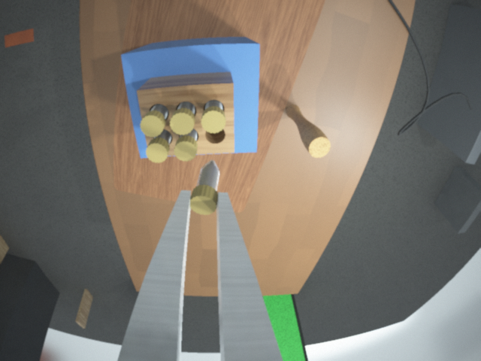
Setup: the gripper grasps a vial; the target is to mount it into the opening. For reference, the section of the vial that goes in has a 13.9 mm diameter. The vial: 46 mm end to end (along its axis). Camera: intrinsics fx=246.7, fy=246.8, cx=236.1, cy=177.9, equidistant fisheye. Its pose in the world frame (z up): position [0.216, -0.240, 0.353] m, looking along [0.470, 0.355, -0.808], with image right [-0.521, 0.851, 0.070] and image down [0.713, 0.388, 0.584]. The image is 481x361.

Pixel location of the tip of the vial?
(212, 161)
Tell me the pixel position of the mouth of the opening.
(215, 134)
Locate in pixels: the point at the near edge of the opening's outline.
(215, 125)
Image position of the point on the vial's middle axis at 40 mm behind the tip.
(204, 199)
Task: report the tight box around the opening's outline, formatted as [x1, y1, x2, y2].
[205, 125, 225, 143]
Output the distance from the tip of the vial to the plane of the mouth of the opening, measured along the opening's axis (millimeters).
26.4 mm
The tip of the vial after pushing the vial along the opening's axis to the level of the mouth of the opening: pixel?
(212, 145)
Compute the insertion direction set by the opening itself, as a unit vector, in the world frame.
[0.00, 0.00, -1.00]
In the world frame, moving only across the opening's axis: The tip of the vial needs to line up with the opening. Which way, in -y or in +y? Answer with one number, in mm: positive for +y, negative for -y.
-2.9
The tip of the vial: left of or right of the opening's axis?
Left
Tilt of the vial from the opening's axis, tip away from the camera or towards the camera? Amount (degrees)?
Towards, 5.0°
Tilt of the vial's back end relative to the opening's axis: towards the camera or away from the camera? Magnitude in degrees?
Away, 5.0°
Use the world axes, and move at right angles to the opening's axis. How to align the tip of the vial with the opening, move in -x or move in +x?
-x
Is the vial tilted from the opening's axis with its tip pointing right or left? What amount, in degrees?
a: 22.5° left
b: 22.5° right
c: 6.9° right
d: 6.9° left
c
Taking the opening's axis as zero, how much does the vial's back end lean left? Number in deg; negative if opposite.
6.9
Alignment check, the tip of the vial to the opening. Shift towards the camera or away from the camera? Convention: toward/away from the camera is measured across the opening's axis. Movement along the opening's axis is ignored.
Towards
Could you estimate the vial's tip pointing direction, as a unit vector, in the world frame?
[-0.13, 0.07, -0.99]
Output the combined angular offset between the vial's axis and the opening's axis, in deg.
8.5°
